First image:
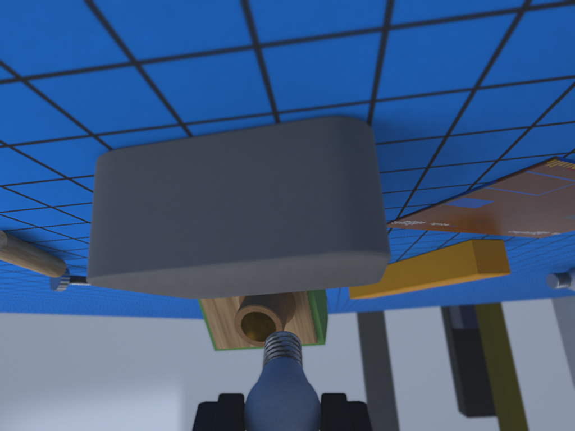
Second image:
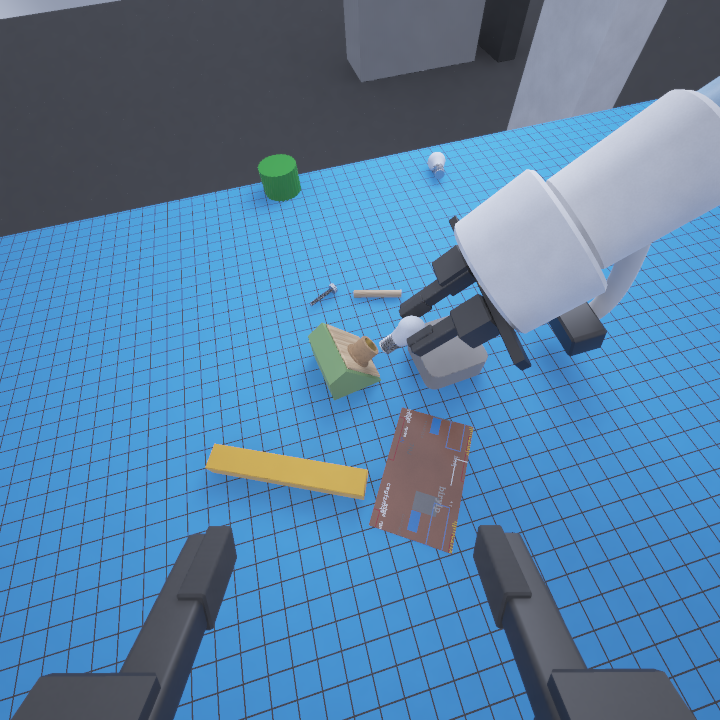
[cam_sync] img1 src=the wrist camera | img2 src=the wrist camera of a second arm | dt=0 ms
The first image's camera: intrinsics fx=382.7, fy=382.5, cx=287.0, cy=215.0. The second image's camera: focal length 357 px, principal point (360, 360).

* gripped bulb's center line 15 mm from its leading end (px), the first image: (282, 382)
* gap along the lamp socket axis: 8.5 mm
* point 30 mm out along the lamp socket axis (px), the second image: (400, 318)
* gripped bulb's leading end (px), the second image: (384, 347)
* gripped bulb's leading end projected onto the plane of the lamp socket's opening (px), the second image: (375, 354)
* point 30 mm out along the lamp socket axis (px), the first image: (231, 397)
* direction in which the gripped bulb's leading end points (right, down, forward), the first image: [-0.01, -0.39, 0.92]
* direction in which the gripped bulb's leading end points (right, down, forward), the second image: [-0.73, 0.46, 0.51]
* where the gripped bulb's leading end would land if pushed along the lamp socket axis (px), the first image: (287, 327)

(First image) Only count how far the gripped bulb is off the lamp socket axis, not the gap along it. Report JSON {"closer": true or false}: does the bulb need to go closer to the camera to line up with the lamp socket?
{"closer": false}

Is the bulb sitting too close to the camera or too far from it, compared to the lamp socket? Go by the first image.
Too close

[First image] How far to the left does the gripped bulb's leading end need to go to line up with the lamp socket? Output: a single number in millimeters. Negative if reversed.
9.4

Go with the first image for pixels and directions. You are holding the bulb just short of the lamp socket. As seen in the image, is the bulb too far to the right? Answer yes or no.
Yes
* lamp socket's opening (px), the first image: (258, 326)

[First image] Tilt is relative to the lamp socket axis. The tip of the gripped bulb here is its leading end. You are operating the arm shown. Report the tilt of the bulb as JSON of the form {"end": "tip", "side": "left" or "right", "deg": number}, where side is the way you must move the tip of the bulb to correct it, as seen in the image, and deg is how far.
{"end": "tip", "side": "right", "deg": 10.6}
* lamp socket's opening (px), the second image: (370, 344)
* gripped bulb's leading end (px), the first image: (282, 344)

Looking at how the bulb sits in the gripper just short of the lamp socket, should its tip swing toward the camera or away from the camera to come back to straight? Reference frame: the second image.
Its tip should swing 8.4° toward the camera.

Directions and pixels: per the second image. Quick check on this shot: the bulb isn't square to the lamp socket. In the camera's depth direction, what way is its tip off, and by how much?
Away from the camera, 8.4°
